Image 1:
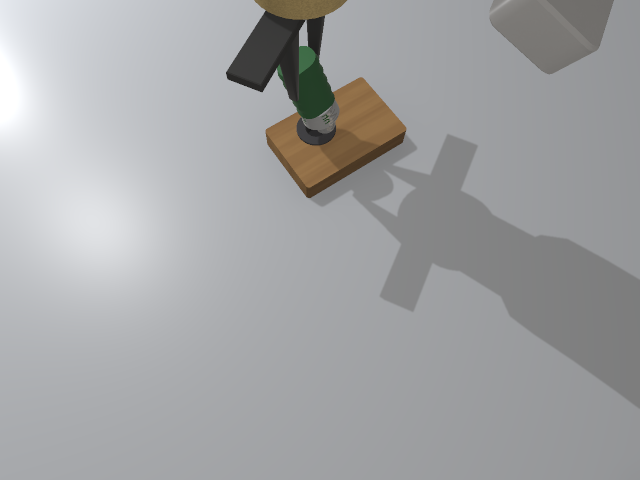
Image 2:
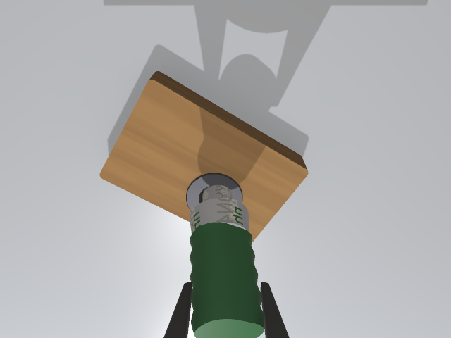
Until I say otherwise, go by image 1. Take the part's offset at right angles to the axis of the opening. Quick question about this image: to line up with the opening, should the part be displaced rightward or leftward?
It should be displaced leftward.
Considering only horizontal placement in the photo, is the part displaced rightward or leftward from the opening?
It's displaced rightward.
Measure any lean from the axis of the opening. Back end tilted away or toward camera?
away
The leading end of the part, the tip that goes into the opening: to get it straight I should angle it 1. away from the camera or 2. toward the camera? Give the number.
1
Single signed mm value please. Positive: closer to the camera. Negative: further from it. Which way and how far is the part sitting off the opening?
5
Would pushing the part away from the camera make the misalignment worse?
No
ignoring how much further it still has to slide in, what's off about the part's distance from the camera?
it's too close
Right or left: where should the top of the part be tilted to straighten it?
right
